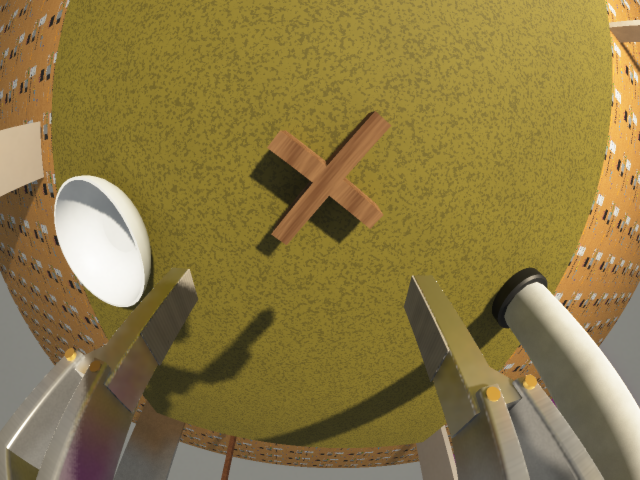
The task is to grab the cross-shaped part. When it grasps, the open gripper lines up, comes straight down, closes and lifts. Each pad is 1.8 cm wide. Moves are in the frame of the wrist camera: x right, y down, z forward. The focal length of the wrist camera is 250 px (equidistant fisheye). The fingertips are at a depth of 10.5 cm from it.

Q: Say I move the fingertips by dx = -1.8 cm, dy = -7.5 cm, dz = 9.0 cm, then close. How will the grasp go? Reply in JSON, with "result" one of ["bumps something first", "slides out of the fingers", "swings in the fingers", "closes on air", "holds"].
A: {"result": "bumps something first"}

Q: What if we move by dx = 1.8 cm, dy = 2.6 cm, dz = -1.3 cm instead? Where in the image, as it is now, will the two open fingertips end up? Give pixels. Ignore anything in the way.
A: (223, 350) and (449, 351)

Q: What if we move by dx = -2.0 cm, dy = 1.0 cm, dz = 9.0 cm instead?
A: (225, 277) and (343, 282)
